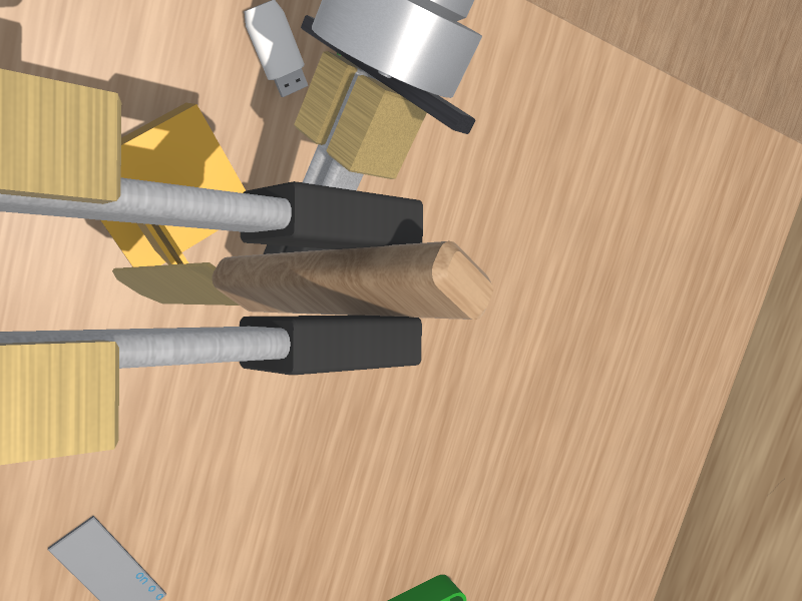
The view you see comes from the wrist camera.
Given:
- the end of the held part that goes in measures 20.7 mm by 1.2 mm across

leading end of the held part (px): [128, 286]
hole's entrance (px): [169, 246]
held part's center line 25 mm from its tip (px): [160, 286]
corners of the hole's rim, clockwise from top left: [150, 224], [155, 221], [187, 268], [182, 271]
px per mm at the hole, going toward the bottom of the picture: 2.6
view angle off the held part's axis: 23°
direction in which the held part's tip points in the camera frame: [-0.69, -0.01, 0.72]
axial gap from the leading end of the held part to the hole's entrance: 11.7 mm
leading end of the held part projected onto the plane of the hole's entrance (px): [123, 278]
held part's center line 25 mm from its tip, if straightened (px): [141, 305]
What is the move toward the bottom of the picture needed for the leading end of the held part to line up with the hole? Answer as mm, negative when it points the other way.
-9.9
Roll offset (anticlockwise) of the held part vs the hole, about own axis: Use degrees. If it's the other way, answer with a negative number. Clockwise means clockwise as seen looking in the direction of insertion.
21
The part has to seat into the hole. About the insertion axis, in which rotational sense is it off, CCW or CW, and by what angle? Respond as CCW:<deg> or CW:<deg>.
CCW:21
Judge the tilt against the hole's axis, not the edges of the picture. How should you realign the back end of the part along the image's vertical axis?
Tilt it down
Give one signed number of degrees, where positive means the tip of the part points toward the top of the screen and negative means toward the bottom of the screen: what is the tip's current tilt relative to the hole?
-12
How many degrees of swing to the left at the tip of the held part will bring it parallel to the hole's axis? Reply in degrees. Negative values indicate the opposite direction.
-16
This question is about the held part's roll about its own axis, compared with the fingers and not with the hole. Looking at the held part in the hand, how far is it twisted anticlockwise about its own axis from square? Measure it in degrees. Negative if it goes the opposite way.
-32
